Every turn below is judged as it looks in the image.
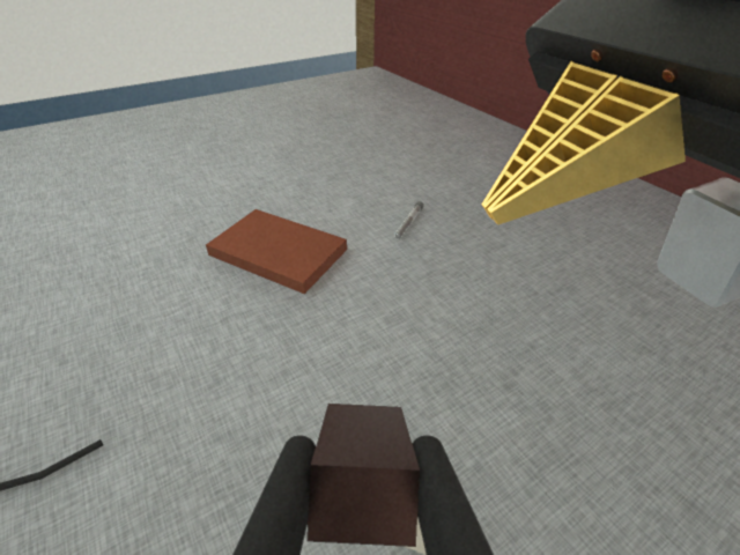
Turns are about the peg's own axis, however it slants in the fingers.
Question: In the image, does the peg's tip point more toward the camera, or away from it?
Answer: away
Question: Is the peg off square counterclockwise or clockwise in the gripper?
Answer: clockwise
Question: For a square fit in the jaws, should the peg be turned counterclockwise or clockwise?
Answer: counterclockwise
